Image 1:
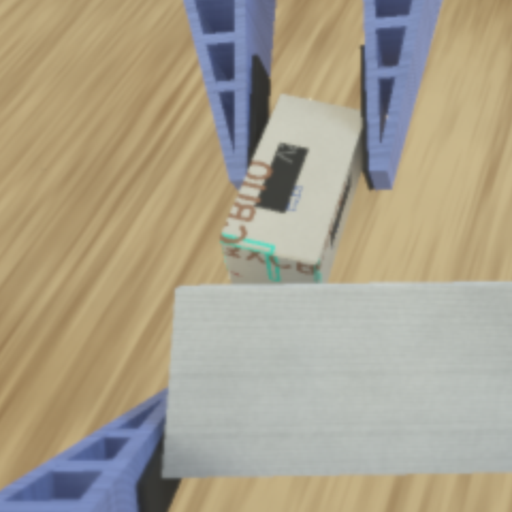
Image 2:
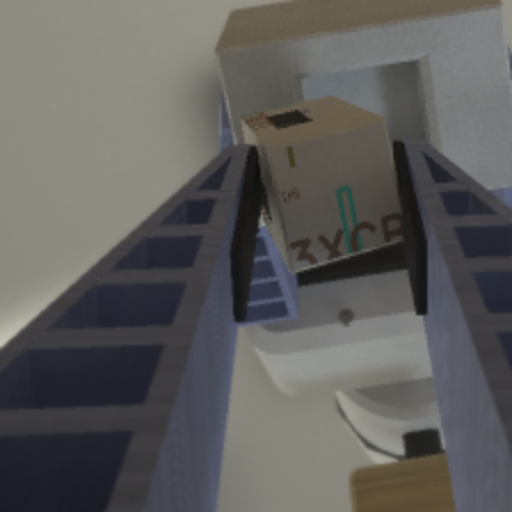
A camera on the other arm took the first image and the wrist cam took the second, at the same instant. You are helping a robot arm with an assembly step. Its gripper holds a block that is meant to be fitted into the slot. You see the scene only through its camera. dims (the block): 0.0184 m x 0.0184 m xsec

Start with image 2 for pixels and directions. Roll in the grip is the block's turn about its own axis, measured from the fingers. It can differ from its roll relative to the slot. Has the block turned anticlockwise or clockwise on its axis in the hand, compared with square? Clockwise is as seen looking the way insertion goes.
Anticlockwise
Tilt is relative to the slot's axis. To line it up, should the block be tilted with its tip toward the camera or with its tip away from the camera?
Tilt it 17° with its tip toward the camera.
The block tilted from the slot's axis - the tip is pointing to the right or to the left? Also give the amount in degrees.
Left, 13°
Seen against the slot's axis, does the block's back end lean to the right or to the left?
Right
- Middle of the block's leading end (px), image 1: (271,277)
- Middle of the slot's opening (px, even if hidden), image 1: (351,306)
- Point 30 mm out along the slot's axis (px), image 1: (350,158)
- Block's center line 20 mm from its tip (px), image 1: (301,194)
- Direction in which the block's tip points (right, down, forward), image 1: [-0.24, 0.81, -0.53]
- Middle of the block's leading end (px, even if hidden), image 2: (294,151)
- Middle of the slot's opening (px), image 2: (369,128)
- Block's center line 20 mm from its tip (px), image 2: (315,171)
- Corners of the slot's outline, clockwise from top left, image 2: (300,82), (420,62), (435,172), (320,190)
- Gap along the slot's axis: 5.8 mm
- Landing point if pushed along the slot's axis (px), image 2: (295,138)
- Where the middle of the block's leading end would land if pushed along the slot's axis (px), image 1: (270,307)
